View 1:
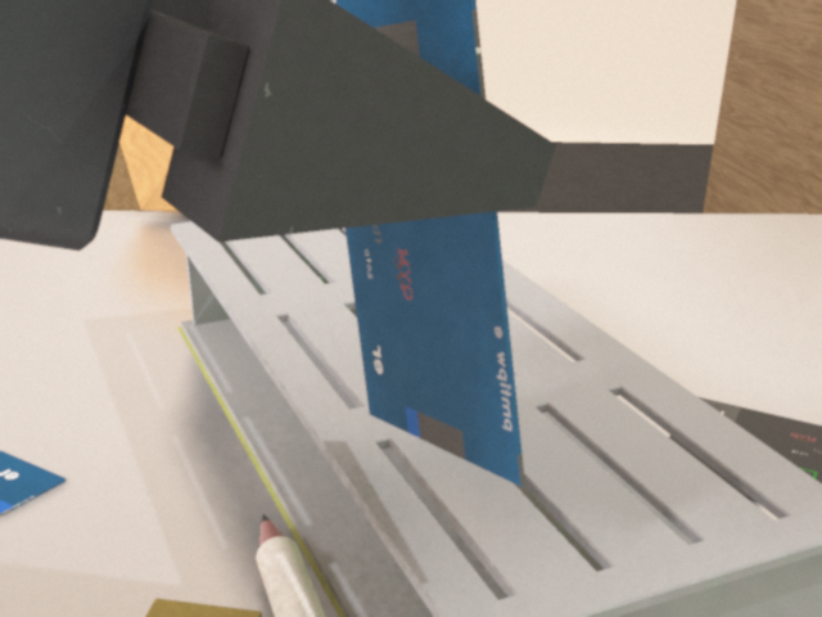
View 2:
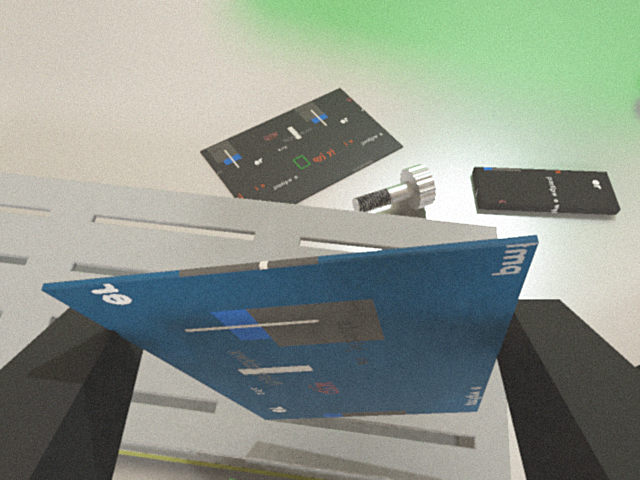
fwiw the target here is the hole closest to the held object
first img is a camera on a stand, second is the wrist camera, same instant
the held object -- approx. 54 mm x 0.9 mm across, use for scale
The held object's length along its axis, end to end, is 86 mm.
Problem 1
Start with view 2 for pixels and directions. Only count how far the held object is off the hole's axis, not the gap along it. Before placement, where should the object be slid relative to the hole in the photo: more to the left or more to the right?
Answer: It should be slid more to the right.
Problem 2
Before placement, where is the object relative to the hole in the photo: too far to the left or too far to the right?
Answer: It's too far to the left.
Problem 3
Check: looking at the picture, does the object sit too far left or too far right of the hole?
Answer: Too far left
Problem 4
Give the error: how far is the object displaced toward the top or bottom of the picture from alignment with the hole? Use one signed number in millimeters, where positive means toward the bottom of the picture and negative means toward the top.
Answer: -1.7 mm
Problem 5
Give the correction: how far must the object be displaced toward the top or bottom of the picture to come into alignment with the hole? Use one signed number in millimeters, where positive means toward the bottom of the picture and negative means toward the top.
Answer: +1.7 mm
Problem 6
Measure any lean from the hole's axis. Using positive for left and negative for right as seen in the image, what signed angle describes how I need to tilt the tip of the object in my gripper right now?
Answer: 12°
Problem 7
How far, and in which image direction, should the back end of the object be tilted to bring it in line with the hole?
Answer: 12° to the right
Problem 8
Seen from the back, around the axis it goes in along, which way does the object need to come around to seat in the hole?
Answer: Clockwise
